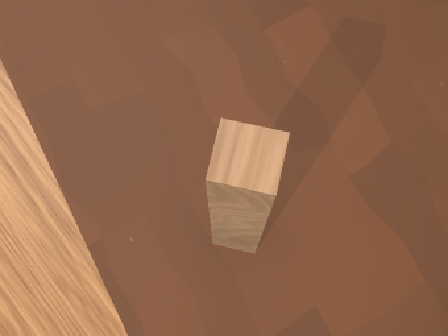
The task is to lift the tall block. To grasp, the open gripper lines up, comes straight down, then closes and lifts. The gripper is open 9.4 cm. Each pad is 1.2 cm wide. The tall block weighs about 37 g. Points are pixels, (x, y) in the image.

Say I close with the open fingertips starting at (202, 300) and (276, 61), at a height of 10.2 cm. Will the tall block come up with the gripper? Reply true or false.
true
